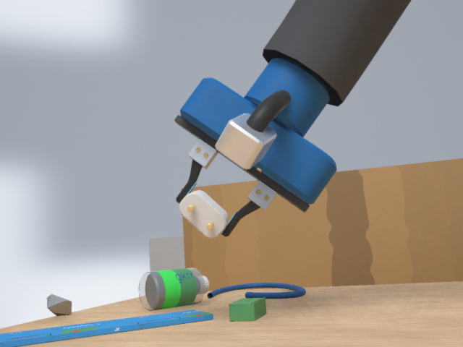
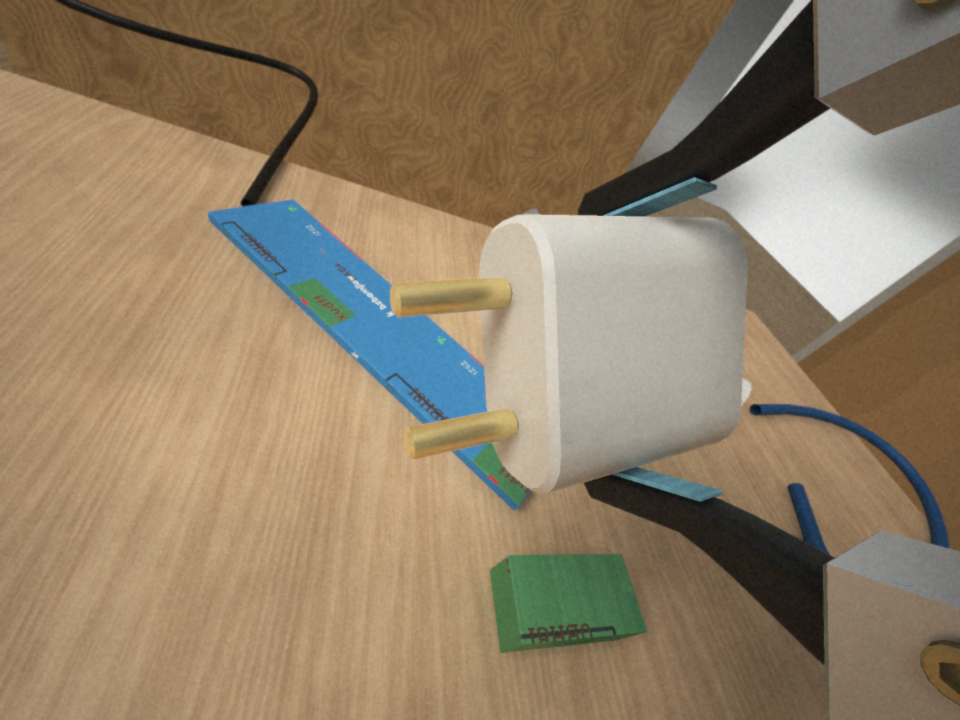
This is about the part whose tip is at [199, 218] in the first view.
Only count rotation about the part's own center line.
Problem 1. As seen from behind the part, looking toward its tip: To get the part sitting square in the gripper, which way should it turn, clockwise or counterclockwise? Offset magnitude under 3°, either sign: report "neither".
clockwise
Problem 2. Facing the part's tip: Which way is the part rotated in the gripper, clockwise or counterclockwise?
clockwise
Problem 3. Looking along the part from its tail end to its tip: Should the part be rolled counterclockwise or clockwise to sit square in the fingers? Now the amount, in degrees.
clockwise, 8°
